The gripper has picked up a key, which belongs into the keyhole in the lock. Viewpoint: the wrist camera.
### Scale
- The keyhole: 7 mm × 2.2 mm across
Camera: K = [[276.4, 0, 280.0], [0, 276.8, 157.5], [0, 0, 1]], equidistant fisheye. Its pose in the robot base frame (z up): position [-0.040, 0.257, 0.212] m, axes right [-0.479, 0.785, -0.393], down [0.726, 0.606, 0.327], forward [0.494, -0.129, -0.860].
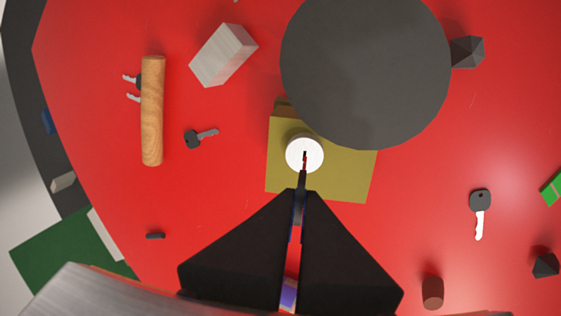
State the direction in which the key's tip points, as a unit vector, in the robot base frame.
[0.11, -0.25, -0.96]
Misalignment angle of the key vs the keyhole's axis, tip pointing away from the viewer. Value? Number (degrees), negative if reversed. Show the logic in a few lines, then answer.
If it were straight, the key would be seen about 22° from end-on
It's seen about 23° from end-on
Its back end leans 23 - 22 = 1° away from the viewer, so its tip points toward the viewer
So: -1
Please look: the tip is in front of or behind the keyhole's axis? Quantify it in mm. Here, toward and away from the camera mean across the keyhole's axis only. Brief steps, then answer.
Tip at [305, 158], keyhole at [304, 155]
Gap along the axis ≈ 26.4 mm
Pushed straight in, it lands at [307, 142]
Its miss has a component of 14.0 px toward the viewer
Scale that way ≈ 1.54 px/mm
Offset = 14.0 / 1.54 = 9.1 mm
So: in front, 9.1 mm
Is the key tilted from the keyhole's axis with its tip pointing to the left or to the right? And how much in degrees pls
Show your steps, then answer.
Tip at [305, 158]
30 mm back along its center line: [301, 186]
If it were straight, that would be at [302, 185]
The difference has a component of 0.5 px to the left
At about 2.4 px/mm, that's 0.5 / 2.4 = 0.2 mm
Its back end leans asin(0.2 / 30) = 0° that way
So: 0°
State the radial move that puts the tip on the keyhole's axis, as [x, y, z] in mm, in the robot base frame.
[8.4, 3.5, 0.2]
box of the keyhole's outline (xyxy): [302, 150, 306, 161]
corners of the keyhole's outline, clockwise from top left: [303, 150], [306, 150], [305, 161], [302, 160]
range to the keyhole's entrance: 17.0 cm
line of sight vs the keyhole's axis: 22°
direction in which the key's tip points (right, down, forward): [0.13, -0.39, 0.91]
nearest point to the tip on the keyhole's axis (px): [302, 174]
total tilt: 1°
